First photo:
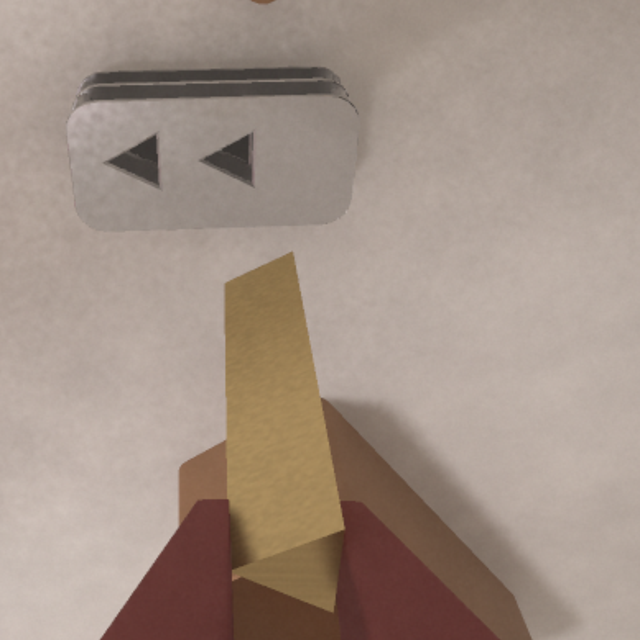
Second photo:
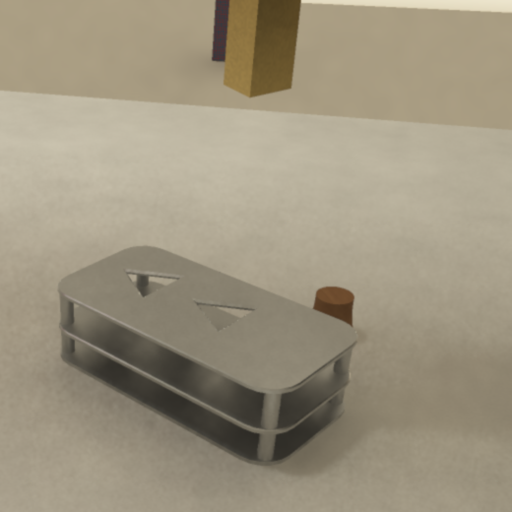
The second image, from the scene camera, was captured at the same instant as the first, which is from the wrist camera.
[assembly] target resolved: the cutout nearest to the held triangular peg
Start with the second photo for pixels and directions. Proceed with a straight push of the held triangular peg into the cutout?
No. Tilt the held triangular peg's tail end 4.9° toward the viewer, pivoting on its tip. Move the held triangular peg 3.7 mm to the left. Then slide it straight in.
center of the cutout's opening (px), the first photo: x=236, y=159
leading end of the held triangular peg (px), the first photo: x=268, y=283
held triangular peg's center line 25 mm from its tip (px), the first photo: x=275, y=344
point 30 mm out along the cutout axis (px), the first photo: x=242, y=202
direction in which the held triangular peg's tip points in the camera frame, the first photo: [0.01, -0.45, 0.89]
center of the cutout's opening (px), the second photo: x=223, y=312
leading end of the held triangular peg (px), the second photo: x=254, y=90
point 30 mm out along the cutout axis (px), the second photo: x=230, y=230
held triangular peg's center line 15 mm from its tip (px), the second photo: x=259, y=34
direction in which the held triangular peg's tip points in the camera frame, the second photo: [-0.01, 0.87, 0.49]
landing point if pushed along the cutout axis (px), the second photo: x=234, y=313
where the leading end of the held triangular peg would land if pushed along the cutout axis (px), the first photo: x=245, y=154
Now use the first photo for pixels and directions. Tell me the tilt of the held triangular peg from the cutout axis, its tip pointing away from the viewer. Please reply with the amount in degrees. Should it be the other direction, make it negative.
4.4
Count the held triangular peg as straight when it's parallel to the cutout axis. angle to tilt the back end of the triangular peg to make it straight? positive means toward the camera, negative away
-4.4°
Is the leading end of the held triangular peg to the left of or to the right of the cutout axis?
right
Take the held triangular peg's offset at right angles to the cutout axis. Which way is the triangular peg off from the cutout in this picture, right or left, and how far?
Right, 3.5 mm
